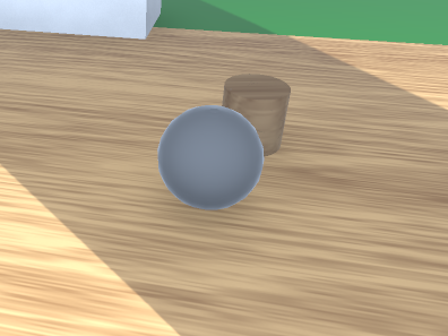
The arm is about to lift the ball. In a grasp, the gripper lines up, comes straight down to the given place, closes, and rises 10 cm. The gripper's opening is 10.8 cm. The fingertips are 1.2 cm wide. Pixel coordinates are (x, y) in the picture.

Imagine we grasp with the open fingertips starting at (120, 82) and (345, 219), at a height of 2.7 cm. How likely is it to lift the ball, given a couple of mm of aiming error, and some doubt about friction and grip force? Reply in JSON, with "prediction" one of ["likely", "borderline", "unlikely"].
{"prediction": "borderline"}
